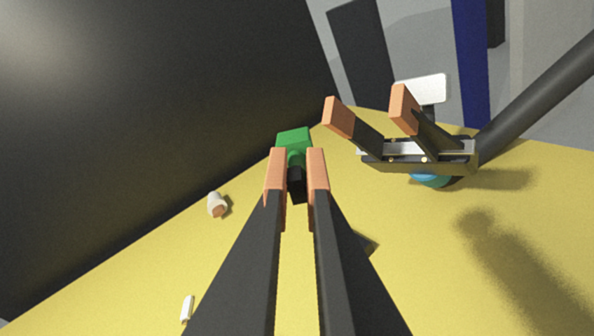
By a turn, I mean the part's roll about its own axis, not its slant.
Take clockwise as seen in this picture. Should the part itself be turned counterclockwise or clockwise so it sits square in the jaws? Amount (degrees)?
Clockwise, 14°

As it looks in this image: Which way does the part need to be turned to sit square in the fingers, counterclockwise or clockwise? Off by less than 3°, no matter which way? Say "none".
Clockwise

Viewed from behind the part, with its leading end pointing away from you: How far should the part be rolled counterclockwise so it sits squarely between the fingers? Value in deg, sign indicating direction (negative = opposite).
-14

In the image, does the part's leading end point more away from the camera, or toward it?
Away
